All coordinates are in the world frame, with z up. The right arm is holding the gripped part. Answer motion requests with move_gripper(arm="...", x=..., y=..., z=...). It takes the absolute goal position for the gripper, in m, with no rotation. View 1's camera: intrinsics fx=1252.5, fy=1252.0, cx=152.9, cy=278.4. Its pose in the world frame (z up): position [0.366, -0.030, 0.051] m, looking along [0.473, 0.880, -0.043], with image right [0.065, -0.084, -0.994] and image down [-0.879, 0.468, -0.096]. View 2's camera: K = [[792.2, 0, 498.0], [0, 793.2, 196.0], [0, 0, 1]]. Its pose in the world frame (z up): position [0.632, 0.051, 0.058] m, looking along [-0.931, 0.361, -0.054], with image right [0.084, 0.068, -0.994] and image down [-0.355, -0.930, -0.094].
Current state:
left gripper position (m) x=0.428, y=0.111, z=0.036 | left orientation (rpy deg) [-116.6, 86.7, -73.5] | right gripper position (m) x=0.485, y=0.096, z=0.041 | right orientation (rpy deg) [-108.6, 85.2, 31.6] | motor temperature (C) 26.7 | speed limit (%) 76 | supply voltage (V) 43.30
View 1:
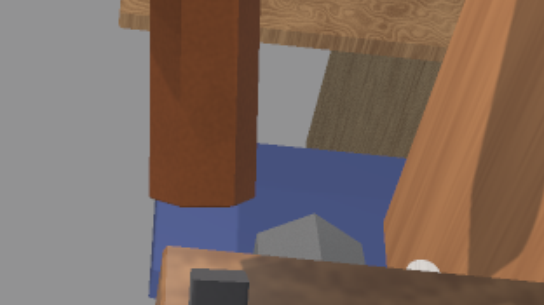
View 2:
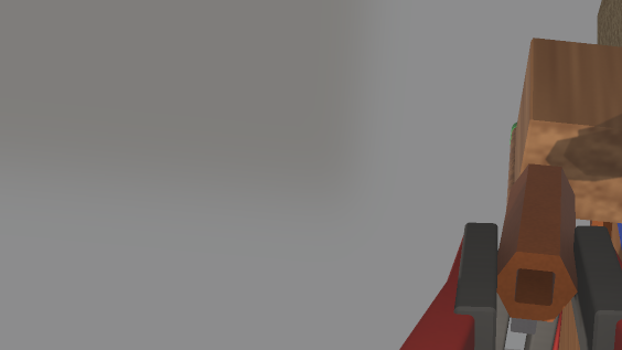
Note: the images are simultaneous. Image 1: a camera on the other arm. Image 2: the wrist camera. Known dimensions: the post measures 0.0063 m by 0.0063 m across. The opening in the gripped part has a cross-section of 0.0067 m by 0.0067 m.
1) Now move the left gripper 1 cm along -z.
move_gripper(arm="left", x=0.428, y=0.111, z=0.026)
